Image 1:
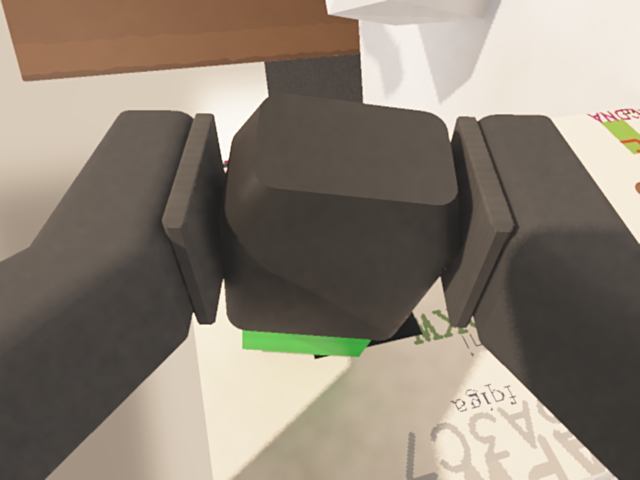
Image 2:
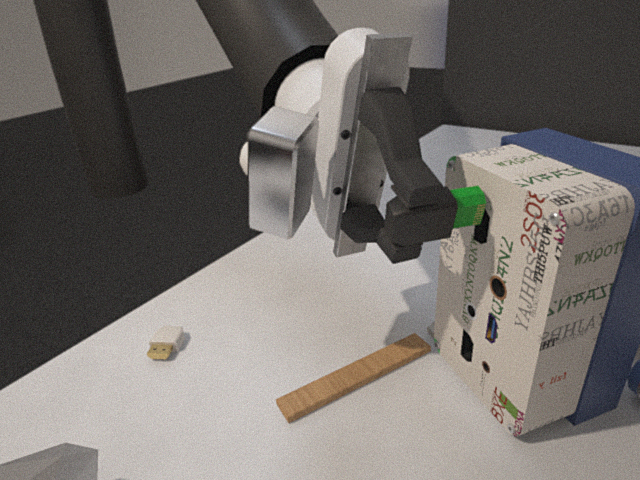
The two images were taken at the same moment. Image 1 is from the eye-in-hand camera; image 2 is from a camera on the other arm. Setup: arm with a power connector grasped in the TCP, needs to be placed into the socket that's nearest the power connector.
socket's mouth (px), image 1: (360, 320)
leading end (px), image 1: (302, 325)
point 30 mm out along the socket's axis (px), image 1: (393, 195)
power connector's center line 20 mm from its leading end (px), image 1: (319, 268)
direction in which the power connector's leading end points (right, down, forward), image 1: [-0.14, 0.52, 0.84]
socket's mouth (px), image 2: (481, 225)
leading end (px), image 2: (479, 207)
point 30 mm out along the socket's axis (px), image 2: (425, 240)
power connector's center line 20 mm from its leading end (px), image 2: (437, 214)
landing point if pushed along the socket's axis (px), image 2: (484, 205)
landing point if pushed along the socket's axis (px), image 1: (301, 333)
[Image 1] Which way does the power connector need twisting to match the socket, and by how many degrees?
Counterclockwise, 16°
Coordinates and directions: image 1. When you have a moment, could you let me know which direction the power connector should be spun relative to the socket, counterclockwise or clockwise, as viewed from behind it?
Counterclockwise
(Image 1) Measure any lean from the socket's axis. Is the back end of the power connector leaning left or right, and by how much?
Right, 6°
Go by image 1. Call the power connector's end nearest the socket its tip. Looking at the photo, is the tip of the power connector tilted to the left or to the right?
To the left.
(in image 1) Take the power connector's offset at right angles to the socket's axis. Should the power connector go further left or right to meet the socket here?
right
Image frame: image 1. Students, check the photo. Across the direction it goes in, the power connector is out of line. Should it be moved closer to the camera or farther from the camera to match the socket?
Farther
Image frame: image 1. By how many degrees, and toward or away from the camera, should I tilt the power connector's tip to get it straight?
8 degrees, toward the camera.
